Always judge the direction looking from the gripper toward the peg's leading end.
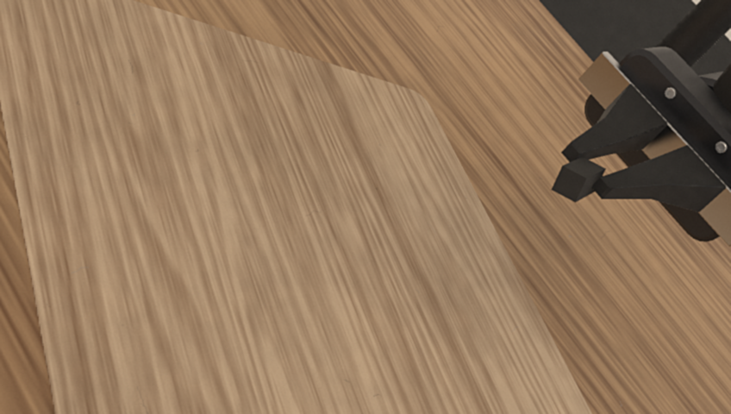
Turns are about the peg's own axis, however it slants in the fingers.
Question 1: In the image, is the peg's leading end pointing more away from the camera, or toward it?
Toward
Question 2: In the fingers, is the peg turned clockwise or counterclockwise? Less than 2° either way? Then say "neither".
Clockwise
